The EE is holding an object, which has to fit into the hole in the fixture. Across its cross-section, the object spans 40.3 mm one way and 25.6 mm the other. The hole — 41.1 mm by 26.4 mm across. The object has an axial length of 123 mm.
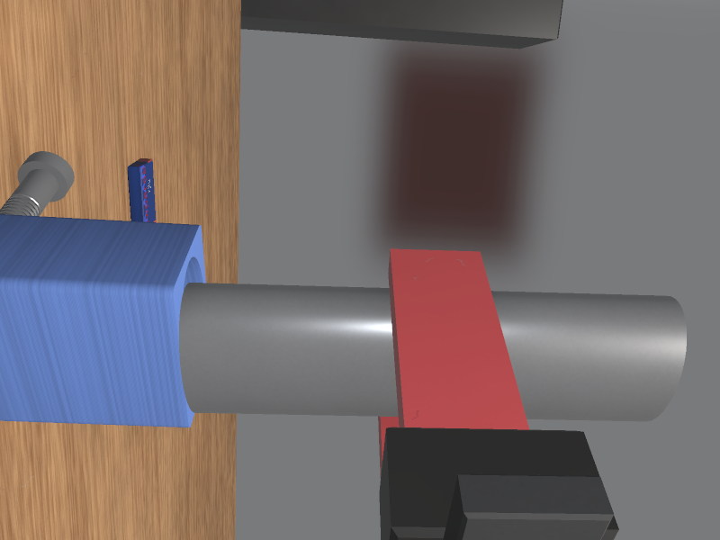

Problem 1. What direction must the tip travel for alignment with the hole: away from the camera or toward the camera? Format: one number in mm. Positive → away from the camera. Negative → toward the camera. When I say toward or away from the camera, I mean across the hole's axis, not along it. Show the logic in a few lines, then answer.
Tip at x=193, y=349, hole at x=195, y=326
Gap along the axis ≈ 0.7 mm
Pushed straight in, it lands at x=191, y=349
Its miss has a component of 2.3 px toward the camera
Scale that way ≈ 0.8 px/mm
Offset = 2.3 / 0.8 = 2.9 mm
So: 2.9

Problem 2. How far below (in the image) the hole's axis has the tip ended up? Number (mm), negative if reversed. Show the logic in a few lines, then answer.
Tip at x=193, y=349, hole at x=195, y=326
Gap along the axis ≈ 0.7 mm
Pushed straight in, it lands at x=191, y=349
Its miss has a component of 23.3 px down in the image
Scale that way ≈ 3.79 px/mm
Offset = 23.3 / 3.79 = 6.1 mm
So: 6.1

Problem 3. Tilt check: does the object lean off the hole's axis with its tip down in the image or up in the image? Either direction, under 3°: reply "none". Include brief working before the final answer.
Tip at x=193, y=349
50 mm back along its center line: x=383, y=354
If it were straight, that would be at x=383, y=357
The difference has a component of 3.8 px up in the image
At about 3.78 px/mm, that's 3.8 / 3.78 = 1.0 mm
Its tail end leans asin(1.0 / 50) = 1° that way, so its tip points down in the image
So: none

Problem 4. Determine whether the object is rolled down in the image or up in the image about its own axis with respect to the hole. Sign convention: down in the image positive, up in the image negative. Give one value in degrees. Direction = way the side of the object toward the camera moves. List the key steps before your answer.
Across its tip, its midline runs from x=184, y=291 to x=201, y=400
Matched to the hole, that would run from x=185, y=288 to x=201, y=403
So it's rolled about 3° down in the image
So: 3

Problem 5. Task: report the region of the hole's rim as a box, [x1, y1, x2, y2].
[182, 257, 206, 391]

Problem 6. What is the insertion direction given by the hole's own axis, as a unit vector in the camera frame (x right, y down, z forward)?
[-1.00, -0.05, -0.06]

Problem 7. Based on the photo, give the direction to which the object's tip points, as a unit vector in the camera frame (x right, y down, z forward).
[-1.00, -0.03, -0.04]

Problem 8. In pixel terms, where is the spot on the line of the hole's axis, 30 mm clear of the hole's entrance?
x=307, y=331
